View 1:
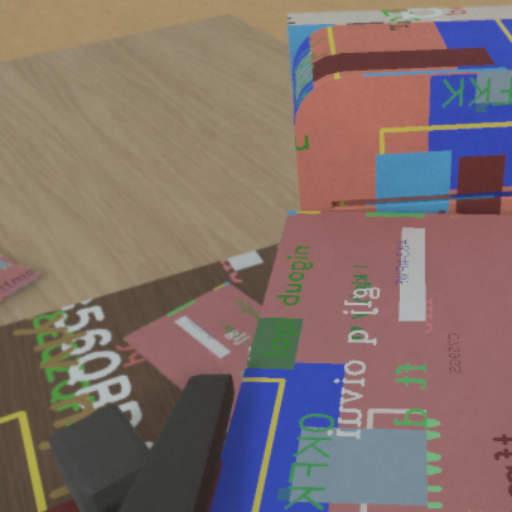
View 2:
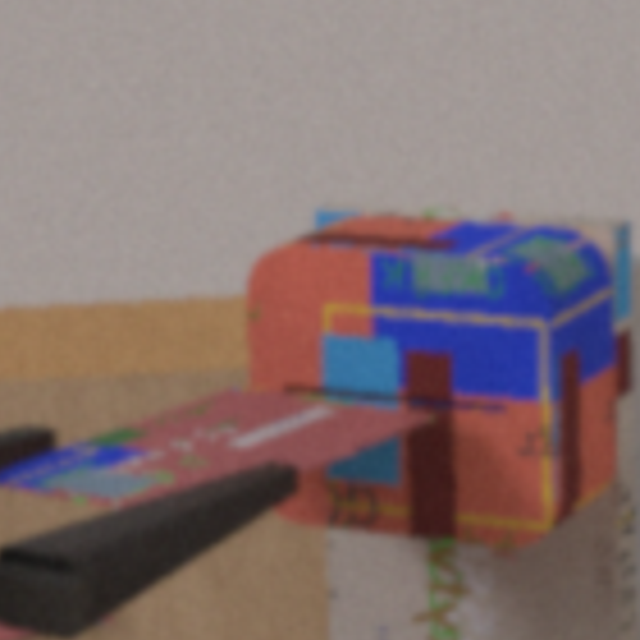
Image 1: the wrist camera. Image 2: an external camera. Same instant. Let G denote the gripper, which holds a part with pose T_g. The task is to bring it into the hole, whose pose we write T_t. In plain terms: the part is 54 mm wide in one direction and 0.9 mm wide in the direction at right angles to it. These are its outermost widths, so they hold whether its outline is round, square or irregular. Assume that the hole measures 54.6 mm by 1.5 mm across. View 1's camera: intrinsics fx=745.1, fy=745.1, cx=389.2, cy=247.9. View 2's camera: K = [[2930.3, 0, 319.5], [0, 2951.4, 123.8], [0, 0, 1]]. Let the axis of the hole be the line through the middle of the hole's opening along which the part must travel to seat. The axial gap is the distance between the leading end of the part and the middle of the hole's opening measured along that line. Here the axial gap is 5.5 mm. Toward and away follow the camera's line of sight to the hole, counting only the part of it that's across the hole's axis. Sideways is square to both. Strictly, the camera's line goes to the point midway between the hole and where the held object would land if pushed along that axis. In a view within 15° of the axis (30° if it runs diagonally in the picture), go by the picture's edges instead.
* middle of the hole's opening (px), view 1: [442, 199]
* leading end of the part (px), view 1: [399, 214]
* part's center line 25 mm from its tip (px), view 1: [397, 275]
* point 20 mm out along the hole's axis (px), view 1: [457, 244]
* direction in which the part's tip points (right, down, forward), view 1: [0.03, -0.57, 0.82]
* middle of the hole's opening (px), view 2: [391, 399]
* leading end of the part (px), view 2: [333, 401]
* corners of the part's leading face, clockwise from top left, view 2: [240, 386], [430, 414], [430, 418], [240, 390]
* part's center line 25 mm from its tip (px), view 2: [265, 428]
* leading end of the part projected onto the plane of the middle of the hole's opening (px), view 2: [344, 395]
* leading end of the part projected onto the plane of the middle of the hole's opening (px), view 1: [396, 202]
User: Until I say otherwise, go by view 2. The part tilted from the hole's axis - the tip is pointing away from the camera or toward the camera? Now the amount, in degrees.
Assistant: 7 degrees toward
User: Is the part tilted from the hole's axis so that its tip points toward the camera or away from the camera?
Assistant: toward
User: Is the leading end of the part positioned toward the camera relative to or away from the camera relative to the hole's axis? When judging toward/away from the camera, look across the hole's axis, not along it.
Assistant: away
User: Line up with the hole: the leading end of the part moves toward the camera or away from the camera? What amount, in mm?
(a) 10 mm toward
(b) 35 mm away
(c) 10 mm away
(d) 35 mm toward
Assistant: a
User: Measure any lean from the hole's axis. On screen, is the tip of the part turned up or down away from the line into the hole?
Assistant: down
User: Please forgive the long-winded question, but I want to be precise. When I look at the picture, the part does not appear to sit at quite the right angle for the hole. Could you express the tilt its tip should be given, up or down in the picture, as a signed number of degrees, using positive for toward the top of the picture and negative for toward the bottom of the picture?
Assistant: +4°
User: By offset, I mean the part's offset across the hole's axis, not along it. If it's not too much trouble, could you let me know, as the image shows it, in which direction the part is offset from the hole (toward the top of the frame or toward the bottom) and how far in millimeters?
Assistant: Toward the top of the frame, 6 mm
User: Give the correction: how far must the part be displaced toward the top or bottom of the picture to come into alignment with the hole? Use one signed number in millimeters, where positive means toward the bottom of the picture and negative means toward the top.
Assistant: +6 mm
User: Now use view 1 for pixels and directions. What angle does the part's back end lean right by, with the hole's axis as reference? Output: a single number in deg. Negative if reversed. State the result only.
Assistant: -8
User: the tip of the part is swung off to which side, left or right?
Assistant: right
